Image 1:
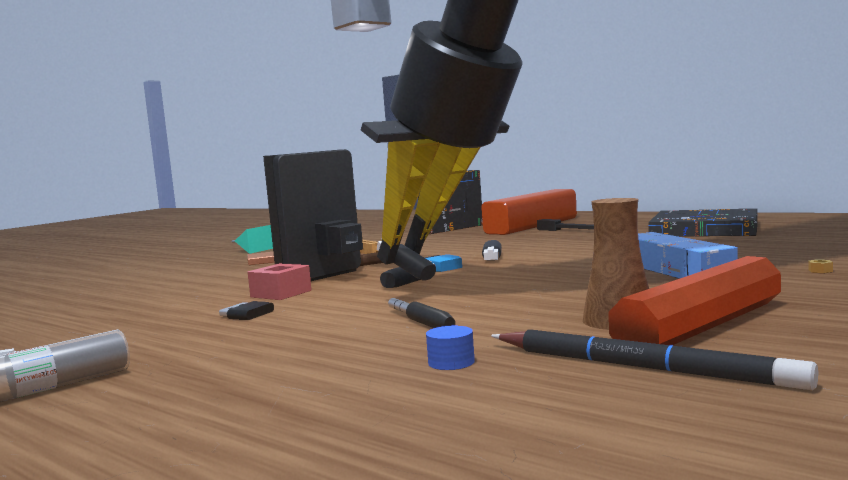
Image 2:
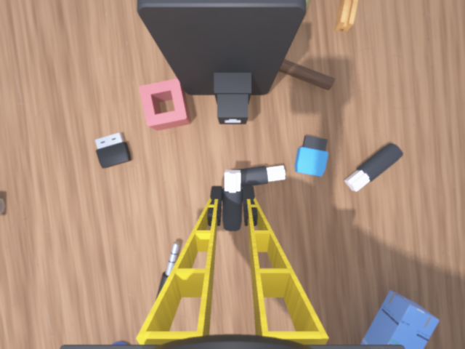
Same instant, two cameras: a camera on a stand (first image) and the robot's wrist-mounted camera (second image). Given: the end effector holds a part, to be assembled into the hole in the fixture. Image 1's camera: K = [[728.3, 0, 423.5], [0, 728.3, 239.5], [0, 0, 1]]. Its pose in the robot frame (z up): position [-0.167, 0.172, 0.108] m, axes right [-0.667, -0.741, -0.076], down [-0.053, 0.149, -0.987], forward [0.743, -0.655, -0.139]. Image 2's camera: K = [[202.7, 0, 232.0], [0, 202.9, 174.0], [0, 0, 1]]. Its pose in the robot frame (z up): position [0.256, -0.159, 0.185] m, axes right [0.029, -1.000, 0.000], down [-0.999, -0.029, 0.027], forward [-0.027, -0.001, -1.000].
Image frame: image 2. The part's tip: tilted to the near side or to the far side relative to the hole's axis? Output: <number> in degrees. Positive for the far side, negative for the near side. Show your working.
If it were straight, the part would be seen about 91° from end-on
It's seen about 111° from end-on
Its rear end leans 111 - 91 = 20° to the far side, so its tip points to the near side
Final answer: -20

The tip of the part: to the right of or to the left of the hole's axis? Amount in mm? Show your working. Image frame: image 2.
Tip at (232, 171), hole at (232, 121)
Gap along the axis ≈ 37.1 mm
Pushed straight in, it lands at (232, 122)
Its miss has a component of 0.0 px left
Scale that way ≈ 1.34 px/mm
Offset = 0.0 / 1.34 = 0.0 mm
Final answer: 0.0 mm

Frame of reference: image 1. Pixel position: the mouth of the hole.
(351, 238)

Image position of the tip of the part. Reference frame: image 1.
(383, 244)

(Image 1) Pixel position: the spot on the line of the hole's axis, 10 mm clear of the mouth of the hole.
(359, 239)

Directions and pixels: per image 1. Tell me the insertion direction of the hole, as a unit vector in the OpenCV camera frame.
[-0.69, -0.05, 0.72]

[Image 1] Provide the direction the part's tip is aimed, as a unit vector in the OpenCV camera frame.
[-0.66, -0.39, 0.64]

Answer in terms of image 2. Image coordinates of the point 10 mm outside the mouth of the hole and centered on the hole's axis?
(232, 134)

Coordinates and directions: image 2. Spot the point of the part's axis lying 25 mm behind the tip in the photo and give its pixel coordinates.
(232, 200)

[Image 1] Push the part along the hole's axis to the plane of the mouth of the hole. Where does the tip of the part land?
(352, 241)

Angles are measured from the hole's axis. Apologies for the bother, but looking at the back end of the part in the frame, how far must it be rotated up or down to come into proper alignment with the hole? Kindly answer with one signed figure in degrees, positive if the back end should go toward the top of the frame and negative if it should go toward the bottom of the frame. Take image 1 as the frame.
+20°

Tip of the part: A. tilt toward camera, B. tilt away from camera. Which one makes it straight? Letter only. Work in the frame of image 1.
B

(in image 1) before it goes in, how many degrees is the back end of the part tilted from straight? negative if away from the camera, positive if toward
-4°
